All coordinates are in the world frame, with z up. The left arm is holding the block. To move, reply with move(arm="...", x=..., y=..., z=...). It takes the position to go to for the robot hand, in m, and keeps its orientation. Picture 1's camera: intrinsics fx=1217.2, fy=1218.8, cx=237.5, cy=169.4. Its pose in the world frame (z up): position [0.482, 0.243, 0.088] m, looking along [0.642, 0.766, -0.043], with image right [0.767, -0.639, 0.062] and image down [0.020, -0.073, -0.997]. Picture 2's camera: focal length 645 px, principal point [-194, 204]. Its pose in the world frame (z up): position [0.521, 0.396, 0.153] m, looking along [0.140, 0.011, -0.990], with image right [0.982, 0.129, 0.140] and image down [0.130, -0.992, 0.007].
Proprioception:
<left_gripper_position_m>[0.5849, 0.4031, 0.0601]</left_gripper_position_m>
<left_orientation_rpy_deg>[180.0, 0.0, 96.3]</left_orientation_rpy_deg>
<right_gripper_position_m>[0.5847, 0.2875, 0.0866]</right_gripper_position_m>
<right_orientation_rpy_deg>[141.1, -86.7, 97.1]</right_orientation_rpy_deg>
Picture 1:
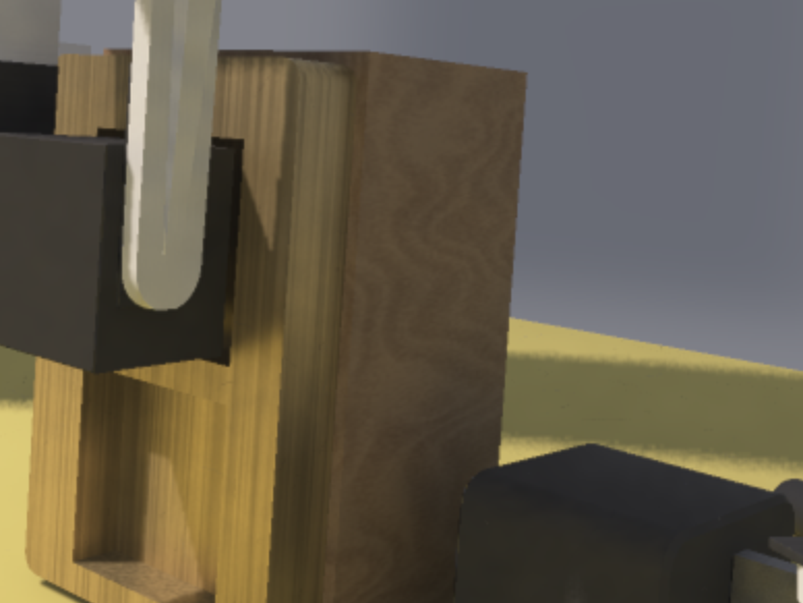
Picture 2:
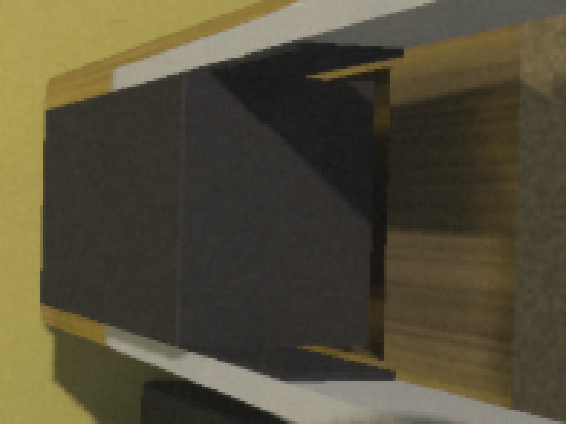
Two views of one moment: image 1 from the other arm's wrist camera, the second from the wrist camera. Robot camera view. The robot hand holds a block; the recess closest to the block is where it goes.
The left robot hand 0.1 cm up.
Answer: move(arm="left", x=0.5849, y=0.4031, z=0.0611)
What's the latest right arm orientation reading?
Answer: [141.1, -86.7, 97.1]
